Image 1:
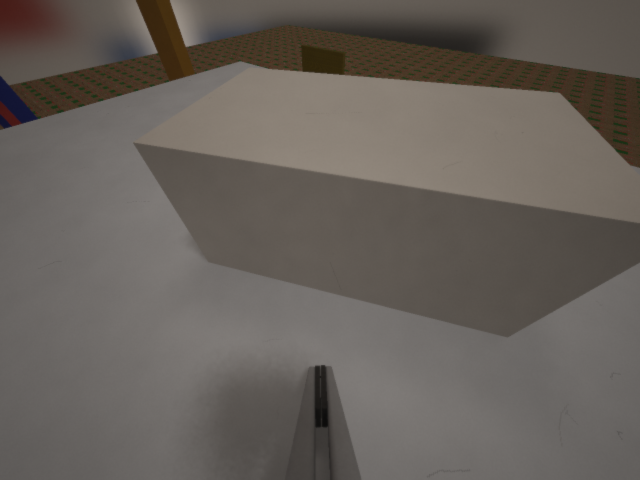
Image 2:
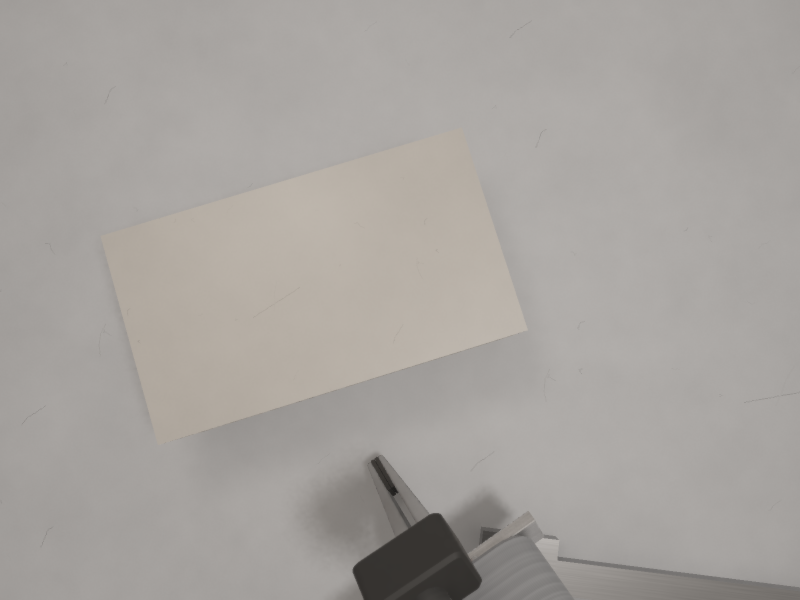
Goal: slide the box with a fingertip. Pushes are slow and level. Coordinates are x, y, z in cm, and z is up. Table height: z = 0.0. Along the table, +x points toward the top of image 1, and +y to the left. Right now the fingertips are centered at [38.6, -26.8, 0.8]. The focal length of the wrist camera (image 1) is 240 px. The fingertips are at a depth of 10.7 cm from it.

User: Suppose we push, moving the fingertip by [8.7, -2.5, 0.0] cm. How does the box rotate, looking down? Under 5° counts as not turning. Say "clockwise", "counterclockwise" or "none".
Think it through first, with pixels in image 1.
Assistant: The push goes from [320, 373] to [357, 228].
In image 1, it goes mostly up.
The center of mass is at [363, 187]. Projected to the push's height, it's at [357, 225].
The push's line passes through the center of mass.
Pushing up, through the center of mass, slides it with almost no turn.
Answer: none
